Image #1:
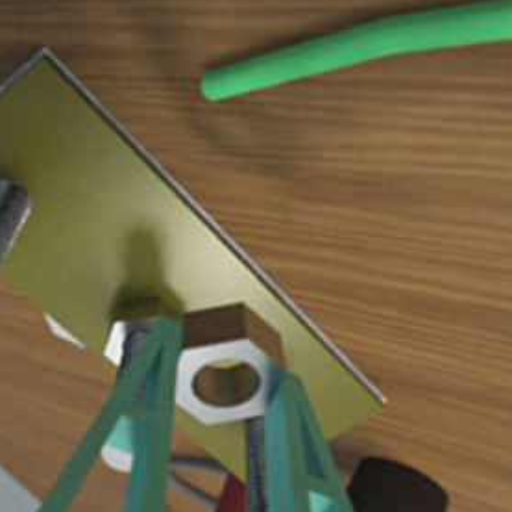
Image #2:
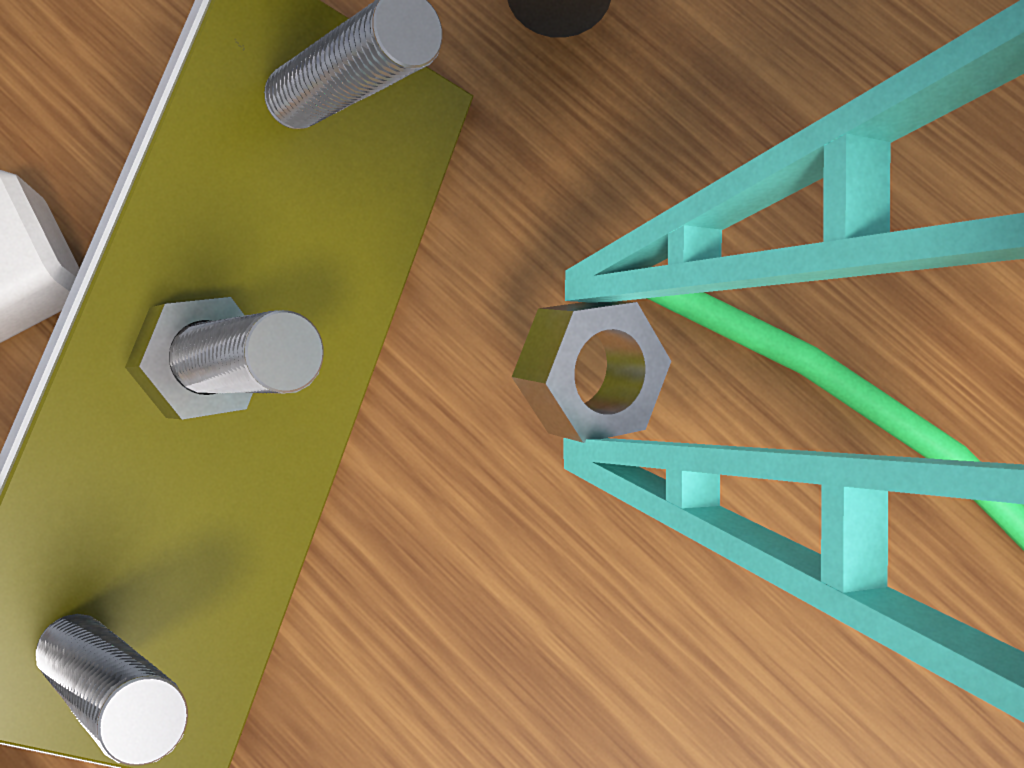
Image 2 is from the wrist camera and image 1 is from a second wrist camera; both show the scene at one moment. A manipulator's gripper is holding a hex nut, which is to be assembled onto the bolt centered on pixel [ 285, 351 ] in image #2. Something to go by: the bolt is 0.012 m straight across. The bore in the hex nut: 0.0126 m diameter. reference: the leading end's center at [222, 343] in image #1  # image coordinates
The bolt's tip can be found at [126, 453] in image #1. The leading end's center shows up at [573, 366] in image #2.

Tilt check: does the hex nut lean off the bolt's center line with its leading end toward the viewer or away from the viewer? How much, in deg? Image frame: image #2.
3° away
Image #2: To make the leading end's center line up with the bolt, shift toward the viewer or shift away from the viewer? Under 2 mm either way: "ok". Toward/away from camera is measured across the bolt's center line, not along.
Toward
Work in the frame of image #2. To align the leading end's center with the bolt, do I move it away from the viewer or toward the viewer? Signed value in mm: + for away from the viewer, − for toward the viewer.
-43.2
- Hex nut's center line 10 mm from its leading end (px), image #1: [225, 383]
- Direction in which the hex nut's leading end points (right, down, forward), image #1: [-0.07, -0.55, 0.83]
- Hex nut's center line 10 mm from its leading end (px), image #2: [609, 371]
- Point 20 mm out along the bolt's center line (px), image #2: [343, 347]
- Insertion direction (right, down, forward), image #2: [-0.53, 0.00, 0.85]
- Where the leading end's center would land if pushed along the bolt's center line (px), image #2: [544, 366]
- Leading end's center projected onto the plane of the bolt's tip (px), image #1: [223, 318]
